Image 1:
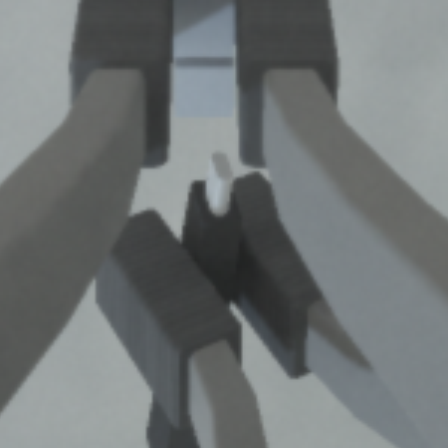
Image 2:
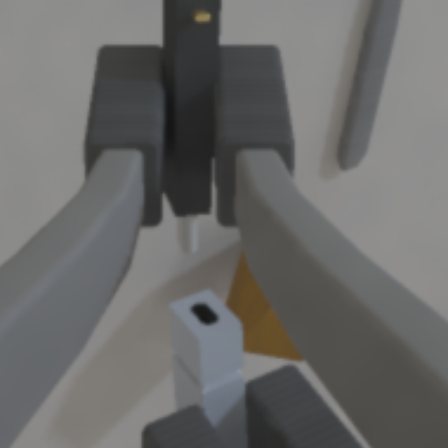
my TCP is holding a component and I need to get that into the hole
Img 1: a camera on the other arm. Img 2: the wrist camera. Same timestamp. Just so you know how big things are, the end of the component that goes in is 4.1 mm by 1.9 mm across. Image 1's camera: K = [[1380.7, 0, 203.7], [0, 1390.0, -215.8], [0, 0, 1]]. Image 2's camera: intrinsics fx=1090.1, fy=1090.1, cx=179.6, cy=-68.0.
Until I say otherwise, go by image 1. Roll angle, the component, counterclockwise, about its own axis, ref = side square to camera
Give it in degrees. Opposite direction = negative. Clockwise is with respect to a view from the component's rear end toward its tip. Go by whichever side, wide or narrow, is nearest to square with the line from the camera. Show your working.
Across its tip, its midline runs from (213, 166) to (230, 164)
Square to the camera, that would run from (213, 163) to (230, 167)
So it's rolled about 22° clockwise
Final answer: -22
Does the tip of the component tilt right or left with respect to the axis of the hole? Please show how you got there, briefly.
Tip at (222, 165)
30 mm back along its center line: (193, 345)
If it were straight, that would be at (220, 357)
The difference has a component of 27.2 px left
At about 8.55 px/mm, that's 27.2 / 8.55 = 3.2 mm
Its rear end leans asin(3.2 / 30) = 6° that way, so its tip points right
Final answer: right
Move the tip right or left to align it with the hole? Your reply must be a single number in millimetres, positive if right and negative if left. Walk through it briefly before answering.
Tip at (222, 165), hole at (204, 89)
Gap along the axis ≈ 10.4 mm
Pushed straight in, it lands at (222, 89)
Its miss has a component of 18.5 px right
Scale that way ≈ 9.77 px/mm
Offset = 18.5 / 9.77 = 1.9 mm
Final answer: -1.9
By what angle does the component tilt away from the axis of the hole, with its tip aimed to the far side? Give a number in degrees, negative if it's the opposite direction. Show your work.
Tip at (222, 165)
30 mm back along its center line: (193, 345)
If it were straight, that would be at (220, 357)
The difference has a component of 10.3 px to the far side
At about 7.25 px/mm, that's 10.3 / 7.25 = 1.4 mm
Its rear end leans asin(1.4 / 30) = 3° that way, so its tip points to the near side
Final answer: -3
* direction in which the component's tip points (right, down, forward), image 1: [0.11, -0.84, -0.52]
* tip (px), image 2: (186, 245)
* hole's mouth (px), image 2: (204, 313)
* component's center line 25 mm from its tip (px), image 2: (190, 45)
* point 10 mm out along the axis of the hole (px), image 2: (200, 243)
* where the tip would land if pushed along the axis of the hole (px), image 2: (191, 319)
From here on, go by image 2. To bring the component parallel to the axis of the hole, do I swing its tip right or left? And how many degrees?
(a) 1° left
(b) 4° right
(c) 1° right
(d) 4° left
b
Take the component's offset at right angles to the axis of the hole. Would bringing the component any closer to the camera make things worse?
Yes
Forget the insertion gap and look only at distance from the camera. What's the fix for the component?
Move it away from the camera.
